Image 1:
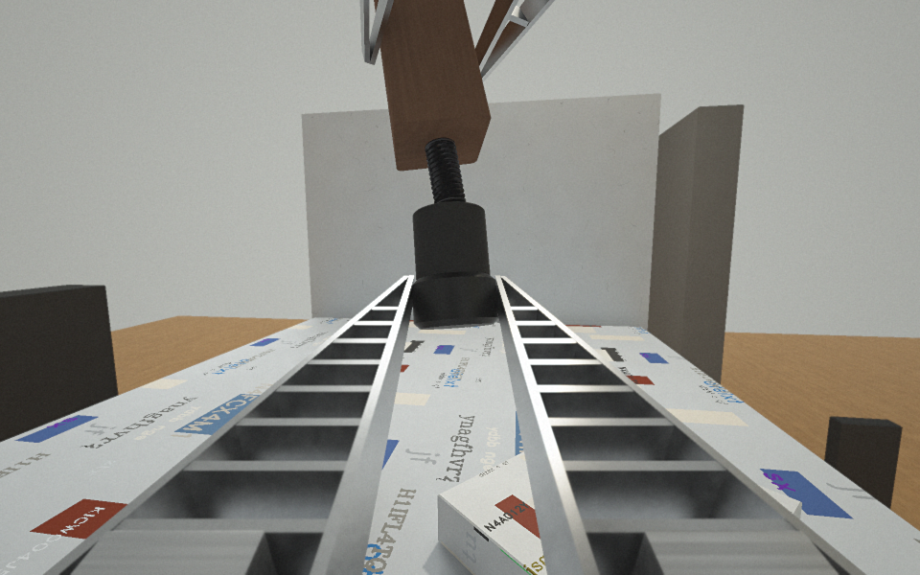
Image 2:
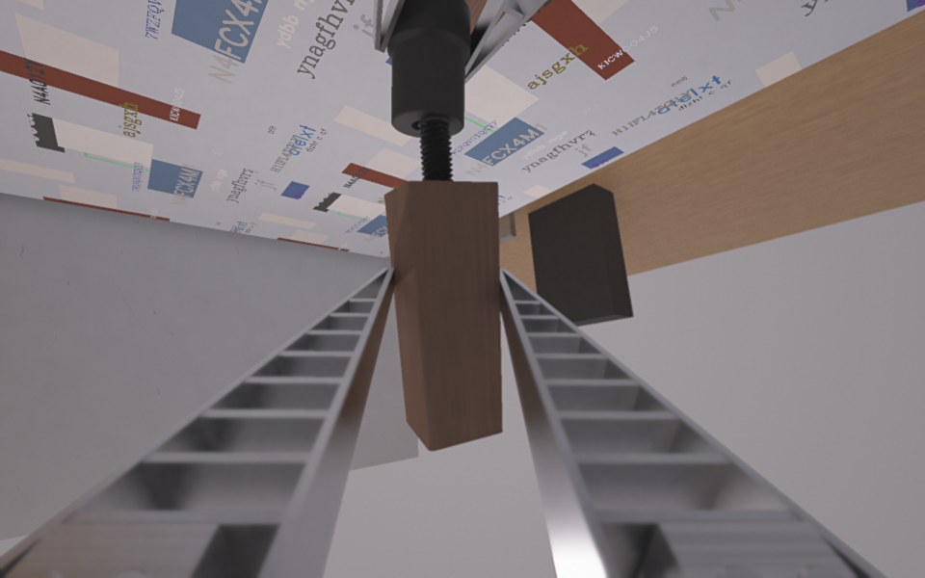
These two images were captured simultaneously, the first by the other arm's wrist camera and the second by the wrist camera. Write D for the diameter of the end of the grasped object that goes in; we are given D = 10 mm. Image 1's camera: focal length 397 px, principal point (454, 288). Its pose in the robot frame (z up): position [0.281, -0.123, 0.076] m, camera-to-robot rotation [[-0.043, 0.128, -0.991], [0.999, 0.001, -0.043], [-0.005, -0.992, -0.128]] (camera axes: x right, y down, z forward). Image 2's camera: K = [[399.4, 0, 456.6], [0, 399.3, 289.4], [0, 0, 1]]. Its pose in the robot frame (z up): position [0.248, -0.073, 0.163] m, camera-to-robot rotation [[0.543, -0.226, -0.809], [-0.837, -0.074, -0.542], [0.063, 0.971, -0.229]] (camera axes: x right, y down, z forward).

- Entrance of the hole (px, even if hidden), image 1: (448, 213)
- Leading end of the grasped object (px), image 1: (450, 205)
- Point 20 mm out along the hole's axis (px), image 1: (444, 154)
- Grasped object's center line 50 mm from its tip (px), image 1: (424, 61)
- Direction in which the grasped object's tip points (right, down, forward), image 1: [0.17, 0.97, -0.16]
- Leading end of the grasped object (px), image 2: (434, 121)
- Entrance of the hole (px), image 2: (428, 126)
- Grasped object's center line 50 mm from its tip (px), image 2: (444, 286)
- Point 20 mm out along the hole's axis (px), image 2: (427, 190)
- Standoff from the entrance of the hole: 0.6 mm
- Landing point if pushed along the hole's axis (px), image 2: (434, 119)
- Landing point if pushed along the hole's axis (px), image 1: (450, 207)

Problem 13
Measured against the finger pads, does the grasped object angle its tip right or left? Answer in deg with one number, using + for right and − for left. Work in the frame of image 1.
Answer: 4

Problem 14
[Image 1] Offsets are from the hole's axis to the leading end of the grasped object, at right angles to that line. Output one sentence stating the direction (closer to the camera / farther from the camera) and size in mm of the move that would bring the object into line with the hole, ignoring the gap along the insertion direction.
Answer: Move it 5.9 mm farther from the camera.

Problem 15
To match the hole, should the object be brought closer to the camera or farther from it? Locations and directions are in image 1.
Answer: Farther

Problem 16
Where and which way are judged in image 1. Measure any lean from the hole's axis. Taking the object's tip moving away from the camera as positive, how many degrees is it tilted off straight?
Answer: -2°

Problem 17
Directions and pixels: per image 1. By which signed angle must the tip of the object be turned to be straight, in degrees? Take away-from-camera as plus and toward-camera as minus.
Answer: +2°

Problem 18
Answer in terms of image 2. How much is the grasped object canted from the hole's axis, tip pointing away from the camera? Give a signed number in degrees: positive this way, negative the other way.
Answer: -4

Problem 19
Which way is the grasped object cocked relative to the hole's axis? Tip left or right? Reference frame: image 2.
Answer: Left

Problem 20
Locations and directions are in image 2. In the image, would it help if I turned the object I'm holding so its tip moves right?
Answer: Yes
